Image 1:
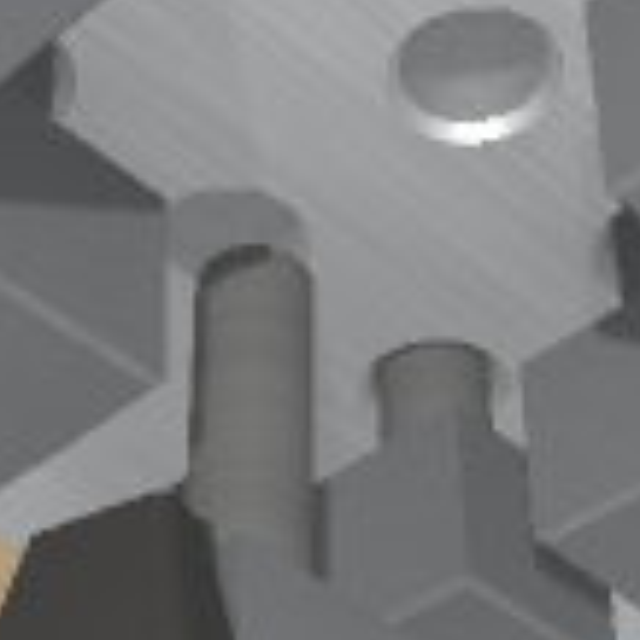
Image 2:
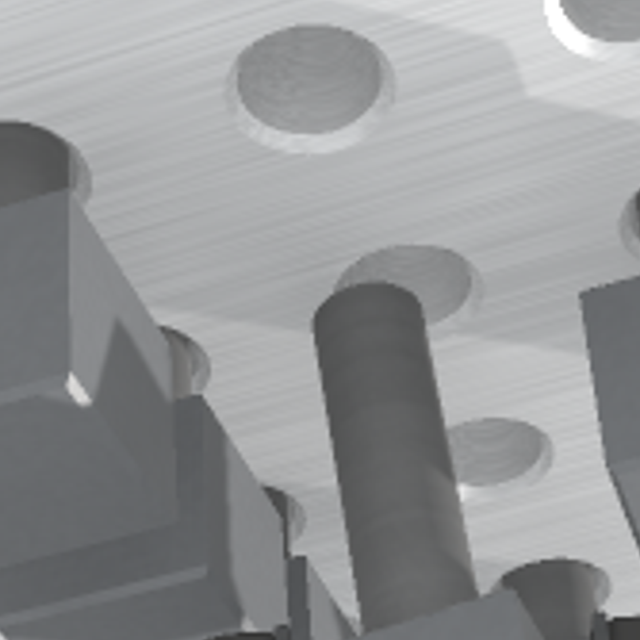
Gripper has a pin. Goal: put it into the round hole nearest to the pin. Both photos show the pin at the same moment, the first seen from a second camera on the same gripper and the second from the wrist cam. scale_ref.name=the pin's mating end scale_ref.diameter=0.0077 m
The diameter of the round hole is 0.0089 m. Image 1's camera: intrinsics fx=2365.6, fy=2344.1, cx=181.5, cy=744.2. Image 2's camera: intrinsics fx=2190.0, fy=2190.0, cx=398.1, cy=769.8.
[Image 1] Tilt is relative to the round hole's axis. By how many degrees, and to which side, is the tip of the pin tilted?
1.8° to the right

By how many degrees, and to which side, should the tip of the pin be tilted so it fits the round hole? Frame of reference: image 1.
1.8° to the left

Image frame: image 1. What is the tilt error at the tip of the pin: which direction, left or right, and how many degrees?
Right, 1.8°

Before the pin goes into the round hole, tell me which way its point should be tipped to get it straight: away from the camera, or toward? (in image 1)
Toward

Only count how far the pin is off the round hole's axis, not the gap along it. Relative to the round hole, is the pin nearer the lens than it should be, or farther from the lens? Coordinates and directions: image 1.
Farther

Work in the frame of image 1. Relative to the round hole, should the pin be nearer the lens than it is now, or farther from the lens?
Nearer

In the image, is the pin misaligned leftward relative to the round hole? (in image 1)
No
